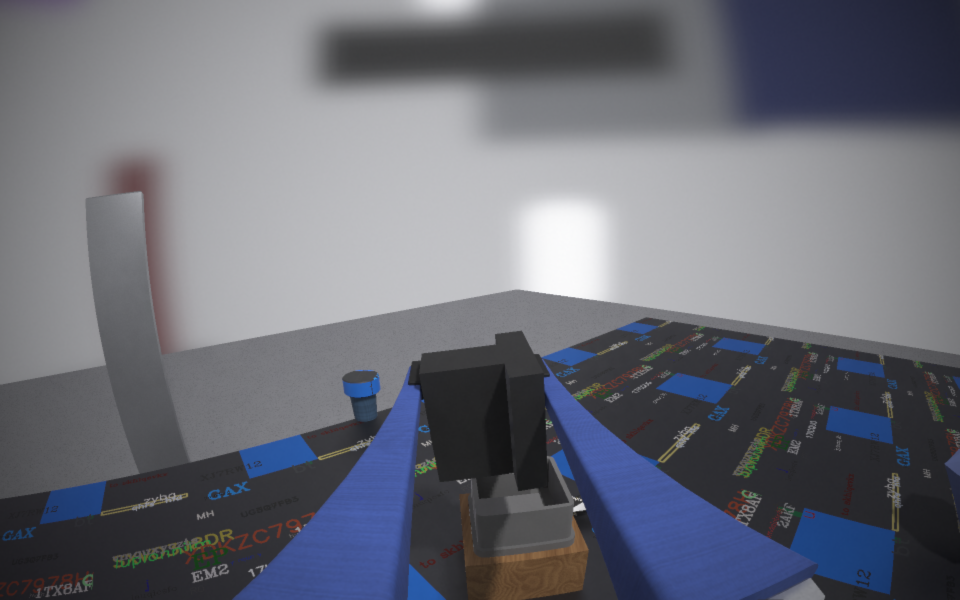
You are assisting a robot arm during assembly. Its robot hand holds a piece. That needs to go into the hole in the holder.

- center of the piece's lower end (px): [488, 462]
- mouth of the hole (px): [518, 483]
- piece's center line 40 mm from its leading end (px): [478, 372]
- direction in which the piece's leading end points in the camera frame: [0.11, 0.96, 0.27]
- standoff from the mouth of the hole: 0.0312 m
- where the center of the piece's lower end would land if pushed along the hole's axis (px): [490, 521]
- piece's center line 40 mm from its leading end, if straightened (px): [485, 367]
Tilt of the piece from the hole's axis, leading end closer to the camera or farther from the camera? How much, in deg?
farther, 6 degrees
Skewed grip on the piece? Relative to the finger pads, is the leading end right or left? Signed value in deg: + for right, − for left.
4
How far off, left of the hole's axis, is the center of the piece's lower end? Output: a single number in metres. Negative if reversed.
0.0128
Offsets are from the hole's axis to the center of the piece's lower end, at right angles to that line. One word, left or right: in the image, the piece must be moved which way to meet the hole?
right
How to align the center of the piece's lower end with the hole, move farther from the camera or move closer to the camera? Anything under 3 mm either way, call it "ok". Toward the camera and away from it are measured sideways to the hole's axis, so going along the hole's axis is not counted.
farther
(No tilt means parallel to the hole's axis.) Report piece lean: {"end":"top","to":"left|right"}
{"end":"top","to":"left"}
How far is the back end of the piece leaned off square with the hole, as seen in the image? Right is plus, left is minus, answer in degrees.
-3°
